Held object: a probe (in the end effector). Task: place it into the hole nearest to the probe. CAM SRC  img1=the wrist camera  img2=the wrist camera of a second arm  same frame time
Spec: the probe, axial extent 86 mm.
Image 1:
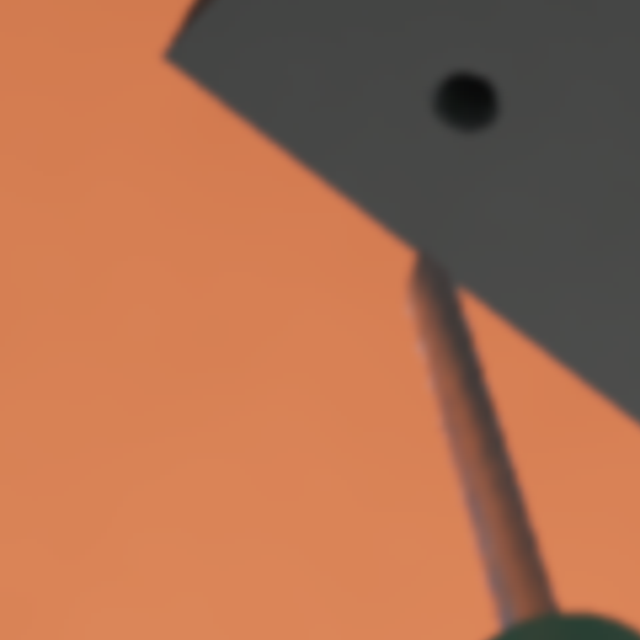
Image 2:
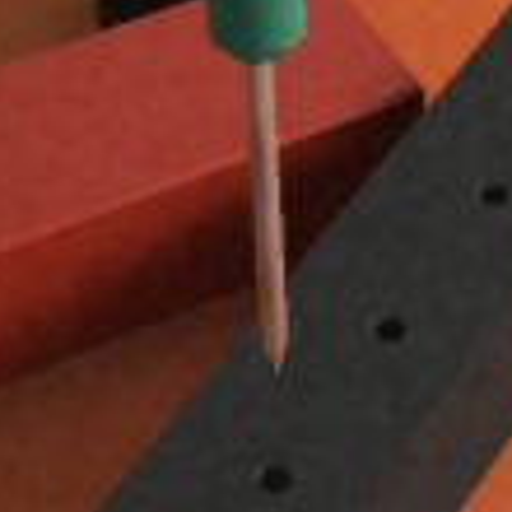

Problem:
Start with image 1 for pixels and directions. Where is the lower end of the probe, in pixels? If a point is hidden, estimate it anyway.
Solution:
(419, 252)
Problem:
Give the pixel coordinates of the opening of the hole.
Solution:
(466, 100)
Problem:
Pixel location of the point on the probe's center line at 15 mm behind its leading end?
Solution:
(474, 436)
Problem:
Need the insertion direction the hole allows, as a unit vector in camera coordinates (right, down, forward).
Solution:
[0.01, -0.43, 0.91]
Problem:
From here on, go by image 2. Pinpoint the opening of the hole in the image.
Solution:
(273, 478)
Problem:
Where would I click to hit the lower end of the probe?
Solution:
(276, 371)
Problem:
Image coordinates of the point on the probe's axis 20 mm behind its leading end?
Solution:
(263, 166)
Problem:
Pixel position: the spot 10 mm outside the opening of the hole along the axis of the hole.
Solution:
(274, 406)
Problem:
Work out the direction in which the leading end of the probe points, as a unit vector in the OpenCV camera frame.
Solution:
[0.03, 0.89, 0.46]
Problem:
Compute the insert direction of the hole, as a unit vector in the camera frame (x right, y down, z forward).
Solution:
[-0.04, 0.72, 0.69]
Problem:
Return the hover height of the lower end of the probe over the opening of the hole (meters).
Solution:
0.0146
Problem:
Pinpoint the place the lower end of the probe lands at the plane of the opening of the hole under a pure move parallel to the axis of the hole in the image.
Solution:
(274, 476)
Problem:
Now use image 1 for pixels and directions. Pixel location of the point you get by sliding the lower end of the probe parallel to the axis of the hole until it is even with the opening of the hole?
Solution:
(468, 101)
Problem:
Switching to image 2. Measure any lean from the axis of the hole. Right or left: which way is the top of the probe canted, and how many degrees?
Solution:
Left, 4 degrees
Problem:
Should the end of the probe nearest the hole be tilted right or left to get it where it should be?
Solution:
left
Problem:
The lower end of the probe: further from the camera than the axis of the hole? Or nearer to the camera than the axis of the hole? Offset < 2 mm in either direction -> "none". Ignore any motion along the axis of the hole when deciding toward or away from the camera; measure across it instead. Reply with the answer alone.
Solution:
none
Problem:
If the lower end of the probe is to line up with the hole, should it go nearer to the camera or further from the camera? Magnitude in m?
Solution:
0.0001 m nearer
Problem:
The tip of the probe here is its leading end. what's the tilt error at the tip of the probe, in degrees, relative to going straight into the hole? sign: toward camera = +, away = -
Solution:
+17°
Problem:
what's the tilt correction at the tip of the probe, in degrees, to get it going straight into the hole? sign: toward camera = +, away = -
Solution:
-17°
